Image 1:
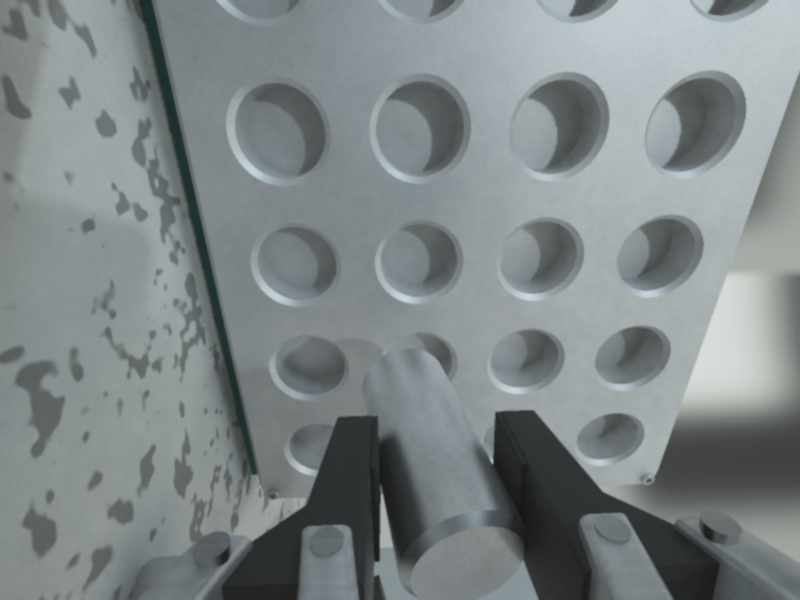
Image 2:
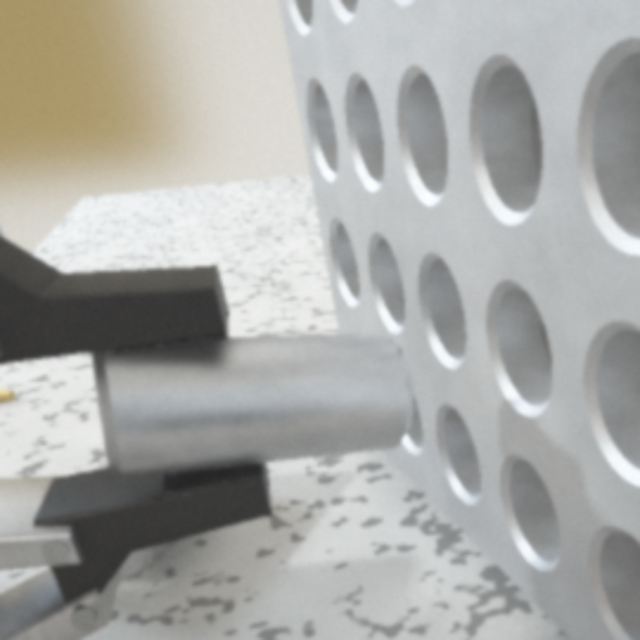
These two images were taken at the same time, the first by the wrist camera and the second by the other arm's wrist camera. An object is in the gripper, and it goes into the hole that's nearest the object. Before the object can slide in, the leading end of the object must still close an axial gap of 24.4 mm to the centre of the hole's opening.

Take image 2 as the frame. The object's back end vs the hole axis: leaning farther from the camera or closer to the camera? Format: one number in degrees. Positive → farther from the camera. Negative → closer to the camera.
-3
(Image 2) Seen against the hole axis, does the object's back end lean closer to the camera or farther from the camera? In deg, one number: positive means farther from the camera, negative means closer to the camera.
-3
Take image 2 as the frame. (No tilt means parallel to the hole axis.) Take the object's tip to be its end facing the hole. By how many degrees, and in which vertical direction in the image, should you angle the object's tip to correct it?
9° up
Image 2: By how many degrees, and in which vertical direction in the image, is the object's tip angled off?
9° down
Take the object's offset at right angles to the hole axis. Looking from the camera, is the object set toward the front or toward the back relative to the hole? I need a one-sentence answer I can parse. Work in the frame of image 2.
It is set toward the back.
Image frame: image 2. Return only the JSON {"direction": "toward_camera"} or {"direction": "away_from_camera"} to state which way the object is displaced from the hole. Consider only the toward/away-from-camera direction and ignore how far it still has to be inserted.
{"direction": "away_from_camera"}
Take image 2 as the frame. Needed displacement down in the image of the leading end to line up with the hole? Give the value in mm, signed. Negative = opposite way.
-2.3
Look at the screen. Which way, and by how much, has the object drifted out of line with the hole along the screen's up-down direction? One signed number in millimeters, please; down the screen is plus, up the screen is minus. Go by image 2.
+2.3 mm
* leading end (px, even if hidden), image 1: (402, 380)
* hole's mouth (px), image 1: (418, 366)
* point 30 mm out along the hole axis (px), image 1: (426, 423)
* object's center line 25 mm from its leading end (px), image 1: (424, 441)
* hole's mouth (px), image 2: (517, 349)
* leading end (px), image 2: (393, 390)
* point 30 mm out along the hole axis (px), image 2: (383, 381)
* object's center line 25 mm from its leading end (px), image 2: (274, 399)
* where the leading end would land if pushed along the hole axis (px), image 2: (494, 366)
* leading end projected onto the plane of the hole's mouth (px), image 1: (399, 339)
